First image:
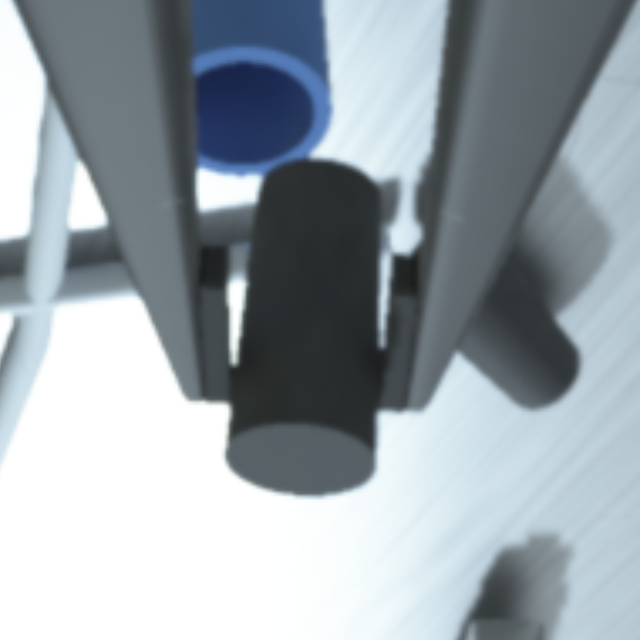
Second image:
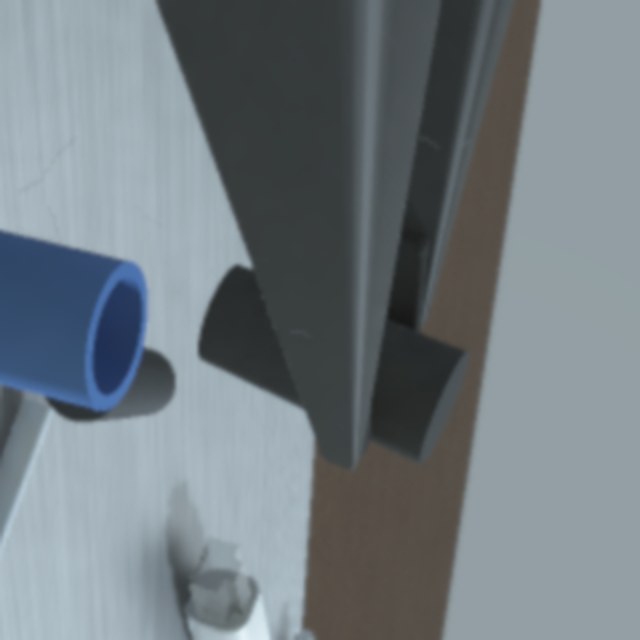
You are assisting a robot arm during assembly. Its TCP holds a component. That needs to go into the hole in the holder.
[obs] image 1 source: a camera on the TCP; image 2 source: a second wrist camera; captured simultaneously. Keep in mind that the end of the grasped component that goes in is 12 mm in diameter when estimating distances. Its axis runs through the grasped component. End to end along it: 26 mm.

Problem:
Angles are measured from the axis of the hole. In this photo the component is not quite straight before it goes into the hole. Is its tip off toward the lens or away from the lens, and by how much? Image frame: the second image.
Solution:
Toward the lens, 2°

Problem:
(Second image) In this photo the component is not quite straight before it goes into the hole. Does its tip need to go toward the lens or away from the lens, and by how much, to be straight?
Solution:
Away from the lens, 2°

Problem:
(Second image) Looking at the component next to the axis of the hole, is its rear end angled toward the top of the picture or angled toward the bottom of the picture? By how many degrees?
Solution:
9° down

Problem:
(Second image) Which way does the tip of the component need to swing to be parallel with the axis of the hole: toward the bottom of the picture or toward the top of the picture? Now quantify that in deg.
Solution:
9° down

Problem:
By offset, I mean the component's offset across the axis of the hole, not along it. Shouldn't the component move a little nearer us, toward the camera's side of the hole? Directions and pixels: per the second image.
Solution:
Yes

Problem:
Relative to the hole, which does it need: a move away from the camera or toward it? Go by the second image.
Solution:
toward
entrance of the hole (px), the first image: (243, 115)
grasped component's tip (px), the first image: (319, 196)
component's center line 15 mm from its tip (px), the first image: (308, 346)
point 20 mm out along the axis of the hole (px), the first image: (252, 294)
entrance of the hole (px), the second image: (118, 336)
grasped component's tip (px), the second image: (220, 312)
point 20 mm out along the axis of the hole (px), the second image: (298, 382)
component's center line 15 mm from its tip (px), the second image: (349, 367)
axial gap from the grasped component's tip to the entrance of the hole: 9.1 mm
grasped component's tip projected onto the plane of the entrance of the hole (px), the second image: (140, 293)
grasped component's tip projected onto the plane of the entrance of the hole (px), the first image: (313, 116)

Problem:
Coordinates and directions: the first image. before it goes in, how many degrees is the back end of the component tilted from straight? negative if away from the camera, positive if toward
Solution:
-6°
